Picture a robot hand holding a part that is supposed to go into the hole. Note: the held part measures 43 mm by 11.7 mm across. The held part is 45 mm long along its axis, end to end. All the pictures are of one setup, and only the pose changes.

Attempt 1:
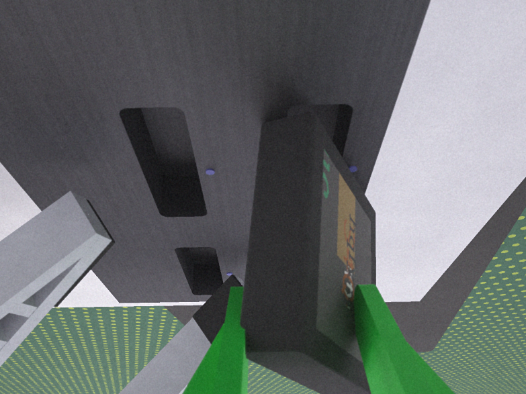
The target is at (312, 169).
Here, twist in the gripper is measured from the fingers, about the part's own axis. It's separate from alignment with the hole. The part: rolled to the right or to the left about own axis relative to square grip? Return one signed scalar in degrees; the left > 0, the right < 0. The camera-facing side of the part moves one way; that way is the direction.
26.4
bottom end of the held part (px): (325, 174)
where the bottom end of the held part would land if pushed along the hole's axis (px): (324, 168)
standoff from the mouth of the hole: 1.5 mm

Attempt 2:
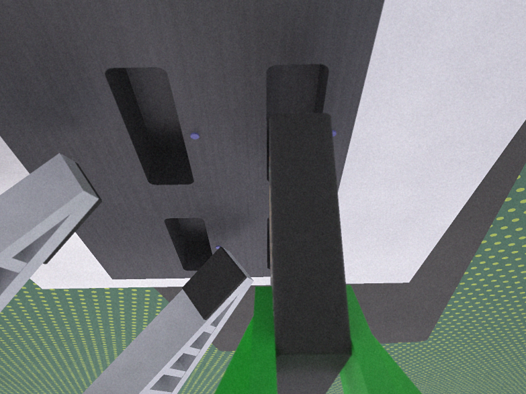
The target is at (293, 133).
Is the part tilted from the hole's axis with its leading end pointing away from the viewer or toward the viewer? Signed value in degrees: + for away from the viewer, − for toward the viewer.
0.0
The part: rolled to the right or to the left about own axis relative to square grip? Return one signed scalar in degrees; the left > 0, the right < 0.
0.0
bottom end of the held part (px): (295, 174)
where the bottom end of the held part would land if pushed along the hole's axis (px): (293, 133)
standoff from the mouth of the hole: 11.3 mm

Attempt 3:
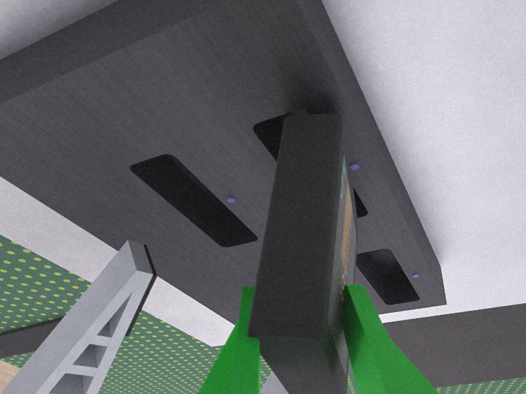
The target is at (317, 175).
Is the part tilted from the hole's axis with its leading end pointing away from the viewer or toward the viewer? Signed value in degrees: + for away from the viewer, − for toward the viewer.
1.4
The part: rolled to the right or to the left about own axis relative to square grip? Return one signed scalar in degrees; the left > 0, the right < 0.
12.7
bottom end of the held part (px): (326, 181)
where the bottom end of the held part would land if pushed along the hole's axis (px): (325, 172)
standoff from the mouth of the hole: 2.4 mm

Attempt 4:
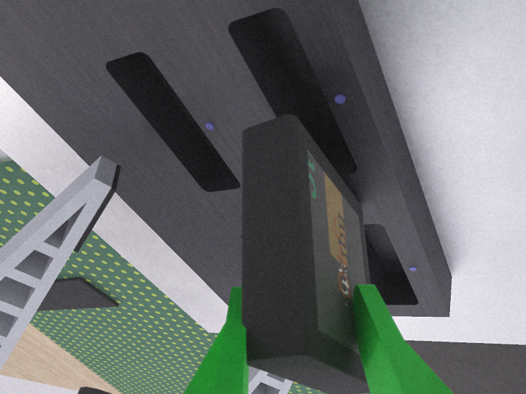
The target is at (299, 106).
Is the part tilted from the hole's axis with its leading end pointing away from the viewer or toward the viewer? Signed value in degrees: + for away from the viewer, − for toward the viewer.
-5.9
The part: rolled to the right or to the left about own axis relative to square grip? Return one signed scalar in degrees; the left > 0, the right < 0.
27.0
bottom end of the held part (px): (309, 174)
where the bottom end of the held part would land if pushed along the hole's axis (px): (314, 154)
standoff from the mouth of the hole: 6.1 mm

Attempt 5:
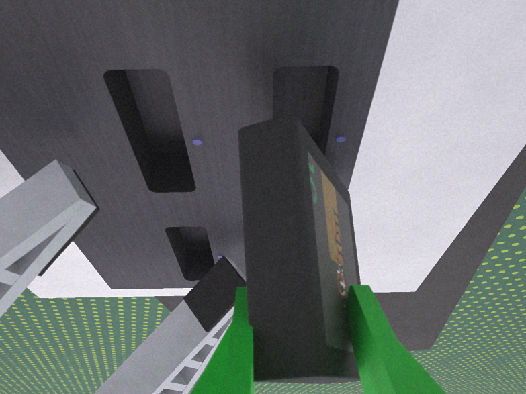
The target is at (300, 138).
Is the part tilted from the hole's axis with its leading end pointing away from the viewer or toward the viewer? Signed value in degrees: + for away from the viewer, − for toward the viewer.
-8.4
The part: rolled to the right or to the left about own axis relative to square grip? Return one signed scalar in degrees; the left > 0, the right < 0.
22.2
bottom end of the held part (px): (301, 166)
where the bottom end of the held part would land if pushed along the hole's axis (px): (300, 138)
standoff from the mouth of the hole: 7.4 mm

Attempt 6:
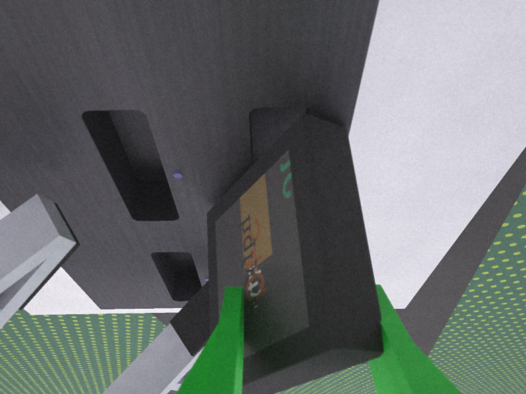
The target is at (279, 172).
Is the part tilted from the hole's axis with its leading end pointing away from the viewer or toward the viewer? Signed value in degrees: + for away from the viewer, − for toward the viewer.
0.0
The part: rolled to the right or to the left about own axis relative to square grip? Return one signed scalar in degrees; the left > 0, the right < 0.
-31.9
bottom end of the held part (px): (269, 176)
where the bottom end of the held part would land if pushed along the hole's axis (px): (269, 172)
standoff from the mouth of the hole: 1.1 mm

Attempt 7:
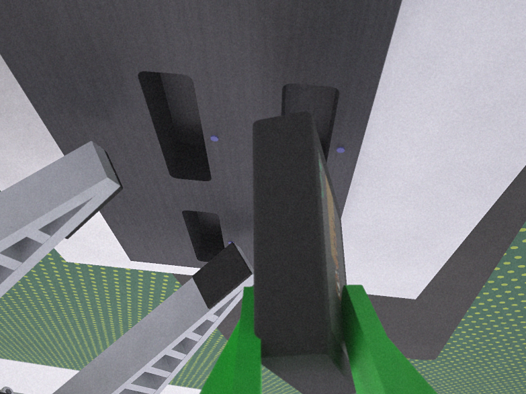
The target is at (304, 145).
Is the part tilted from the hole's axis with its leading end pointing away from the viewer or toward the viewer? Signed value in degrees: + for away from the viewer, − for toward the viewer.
0.0
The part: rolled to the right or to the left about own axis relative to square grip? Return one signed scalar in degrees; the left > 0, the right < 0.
14.8
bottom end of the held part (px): (302, 174)
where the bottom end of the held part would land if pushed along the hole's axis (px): (307, 123)
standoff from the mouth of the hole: 14.2 mm

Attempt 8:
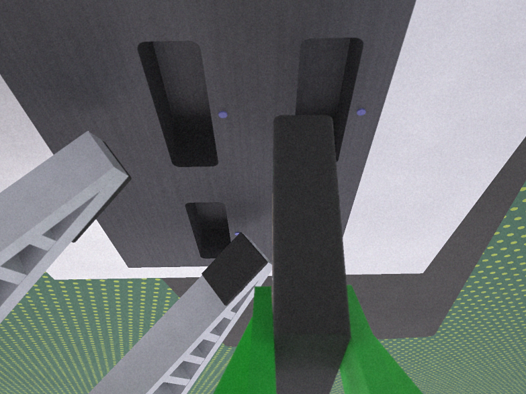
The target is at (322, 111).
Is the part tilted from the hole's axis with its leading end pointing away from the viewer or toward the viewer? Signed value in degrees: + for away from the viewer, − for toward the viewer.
6.5
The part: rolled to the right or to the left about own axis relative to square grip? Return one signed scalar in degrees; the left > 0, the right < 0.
-0.1
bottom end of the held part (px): (297, 182)
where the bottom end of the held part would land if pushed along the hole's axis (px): (295, 128)
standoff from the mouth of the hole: 15.2 mm
